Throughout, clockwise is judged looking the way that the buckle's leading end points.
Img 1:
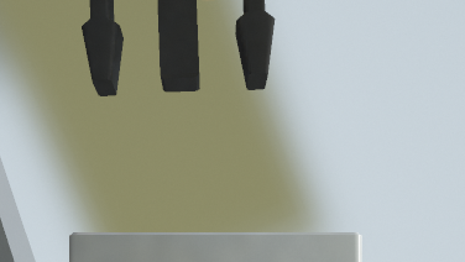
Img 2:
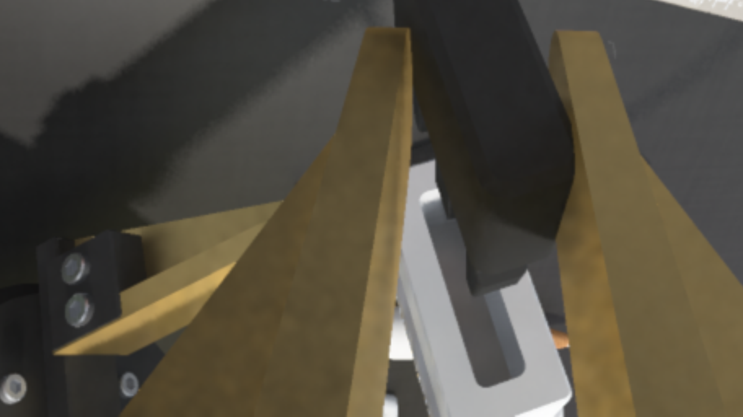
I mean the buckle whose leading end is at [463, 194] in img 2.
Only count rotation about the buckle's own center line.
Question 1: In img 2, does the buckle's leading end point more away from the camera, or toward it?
away
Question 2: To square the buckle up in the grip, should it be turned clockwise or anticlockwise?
clockwise
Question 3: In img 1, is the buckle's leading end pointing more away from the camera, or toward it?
toward
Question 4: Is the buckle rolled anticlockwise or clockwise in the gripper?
anticlockwise
